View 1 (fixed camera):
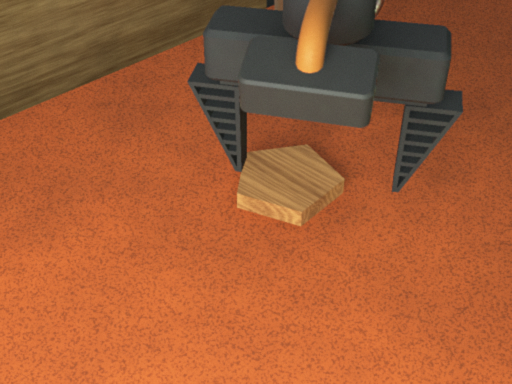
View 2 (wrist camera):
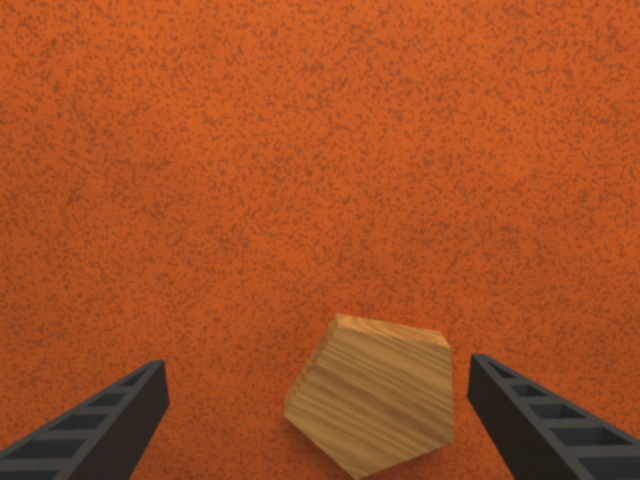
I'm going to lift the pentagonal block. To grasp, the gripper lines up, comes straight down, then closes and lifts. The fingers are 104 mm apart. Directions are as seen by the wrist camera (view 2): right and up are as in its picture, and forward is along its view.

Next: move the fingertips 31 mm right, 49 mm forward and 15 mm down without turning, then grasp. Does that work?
Yes
